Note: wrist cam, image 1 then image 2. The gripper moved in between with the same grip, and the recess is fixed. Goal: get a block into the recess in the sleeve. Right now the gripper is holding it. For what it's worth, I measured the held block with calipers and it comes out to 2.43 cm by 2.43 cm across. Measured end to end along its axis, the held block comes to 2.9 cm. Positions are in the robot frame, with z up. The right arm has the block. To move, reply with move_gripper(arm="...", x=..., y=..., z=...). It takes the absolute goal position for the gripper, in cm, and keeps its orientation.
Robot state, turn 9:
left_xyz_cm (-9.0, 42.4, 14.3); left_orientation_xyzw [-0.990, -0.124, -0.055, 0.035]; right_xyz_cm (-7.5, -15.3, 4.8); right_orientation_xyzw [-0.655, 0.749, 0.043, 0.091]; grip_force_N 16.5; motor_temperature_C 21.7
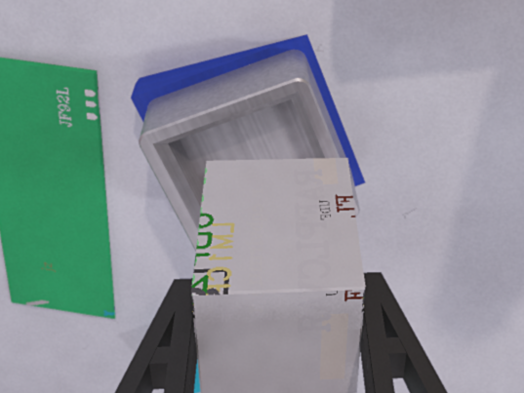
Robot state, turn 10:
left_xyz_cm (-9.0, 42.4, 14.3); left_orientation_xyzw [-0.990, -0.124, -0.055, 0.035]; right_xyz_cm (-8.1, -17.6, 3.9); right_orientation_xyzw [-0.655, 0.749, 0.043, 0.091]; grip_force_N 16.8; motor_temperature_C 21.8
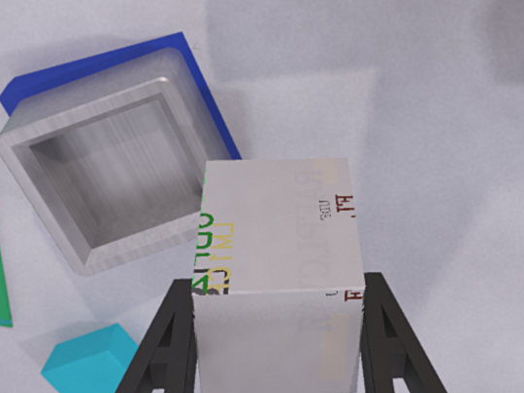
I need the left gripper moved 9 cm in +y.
move_gripper(arm="left", x=-9.0, y=51.4, z=14.3)

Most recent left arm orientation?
[-0.990, -0.124, -0.055, 0.035]
